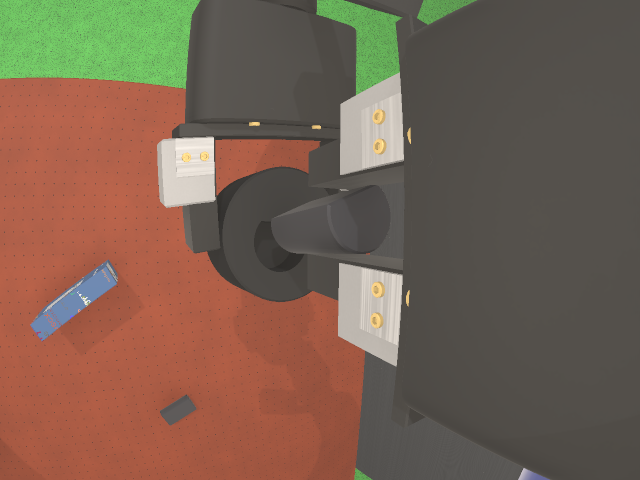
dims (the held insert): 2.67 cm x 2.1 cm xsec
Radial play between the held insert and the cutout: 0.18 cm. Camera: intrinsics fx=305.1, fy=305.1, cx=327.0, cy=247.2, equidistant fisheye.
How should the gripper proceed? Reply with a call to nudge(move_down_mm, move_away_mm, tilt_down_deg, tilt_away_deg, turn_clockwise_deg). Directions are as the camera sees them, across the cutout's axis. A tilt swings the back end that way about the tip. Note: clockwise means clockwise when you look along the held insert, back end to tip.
nudge(8.4, -2.0, 4, 7, 26)
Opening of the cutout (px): (281, 241)
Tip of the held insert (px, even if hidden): (297, 224)
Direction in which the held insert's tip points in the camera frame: [-0.52, 0.01, 0.86]
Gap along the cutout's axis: 10.1 mm
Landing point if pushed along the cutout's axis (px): (286, 224)
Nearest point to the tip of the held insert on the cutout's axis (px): (292, 242)
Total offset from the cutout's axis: 8.7 mm
